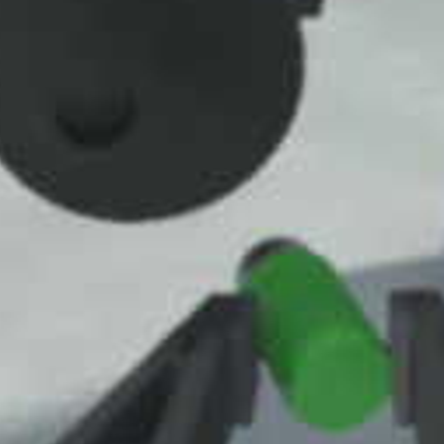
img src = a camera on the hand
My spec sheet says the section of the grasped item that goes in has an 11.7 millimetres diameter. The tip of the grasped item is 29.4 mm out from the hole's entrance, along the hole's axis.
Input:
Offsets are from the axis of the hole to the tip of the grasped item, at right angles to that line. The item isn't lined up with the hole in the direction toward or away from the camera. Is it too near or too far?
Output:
Too far
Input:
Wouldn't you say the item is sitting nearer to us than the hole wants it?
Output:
No
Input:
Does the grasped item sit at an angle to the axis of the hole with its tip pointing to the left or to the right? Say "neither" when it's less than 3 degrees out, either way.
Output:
left
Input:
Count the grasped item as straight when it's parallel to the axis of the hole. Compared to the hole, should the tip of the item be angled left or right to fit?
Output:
Right.
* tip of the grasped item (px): [274, 271]
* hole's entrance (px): [95, 112]
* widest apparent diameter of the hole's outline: 83 px
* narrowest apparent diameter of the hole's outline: 74 px
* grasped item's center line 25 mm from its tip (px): [335, 374]
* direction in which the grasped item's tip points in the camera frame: [-0.35, -0.45, 0.82]
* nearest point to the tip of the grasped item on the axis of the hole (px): [118, 208]
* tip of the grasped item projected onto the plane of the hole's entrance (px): [234, 173]
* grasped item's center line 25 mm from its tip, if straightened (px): [318, 379]
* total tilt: 5 degrees
